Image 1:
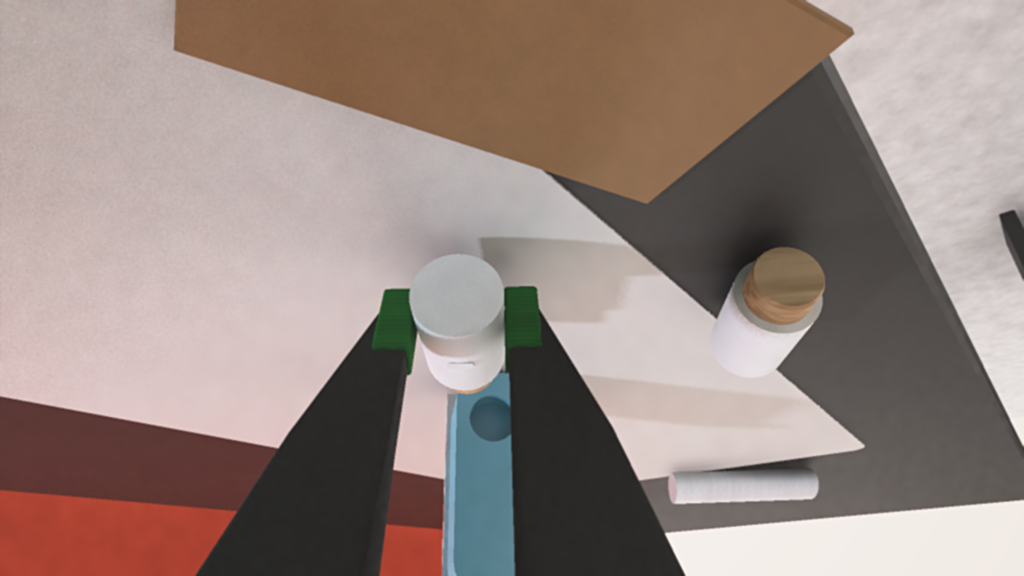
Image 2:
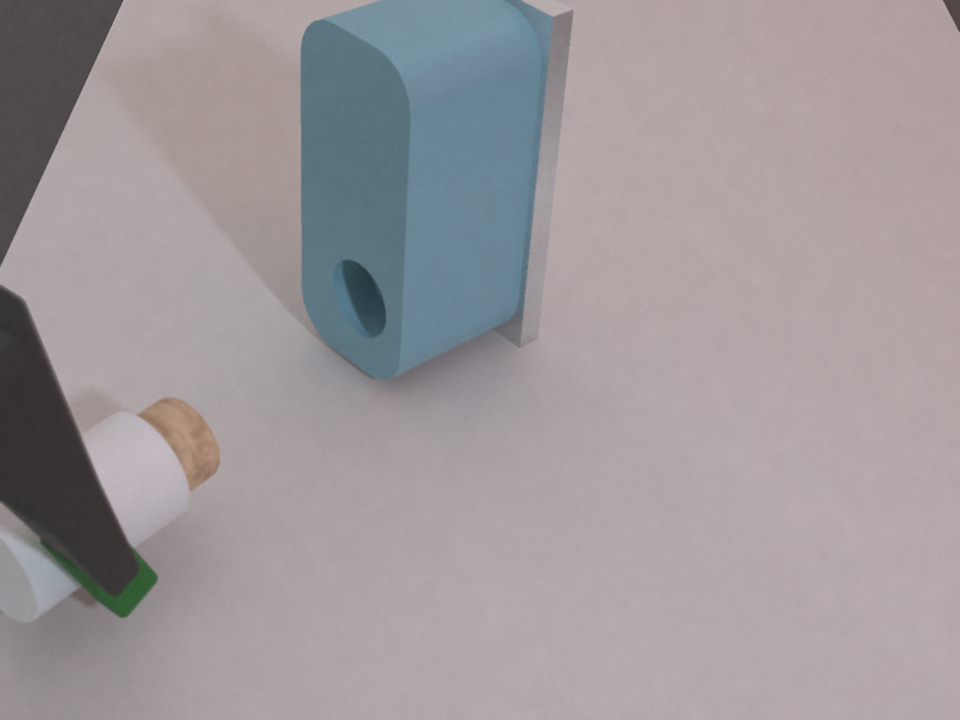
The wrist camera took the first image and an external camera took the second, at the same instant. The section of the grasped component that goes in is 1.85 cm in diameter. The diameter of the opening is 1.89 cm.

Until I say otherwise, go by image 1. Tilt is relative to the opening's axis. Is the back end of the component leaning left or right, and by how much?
Left, 9°
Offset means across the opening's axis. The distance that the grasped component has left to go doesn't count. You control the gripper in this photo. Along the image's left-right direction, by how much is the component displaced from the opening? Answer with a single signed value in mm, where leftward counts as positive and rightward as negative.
+14.6 mm
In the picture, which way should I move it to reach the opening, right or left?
right
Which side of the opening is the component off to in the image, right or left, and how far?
Left, 14.6 mm
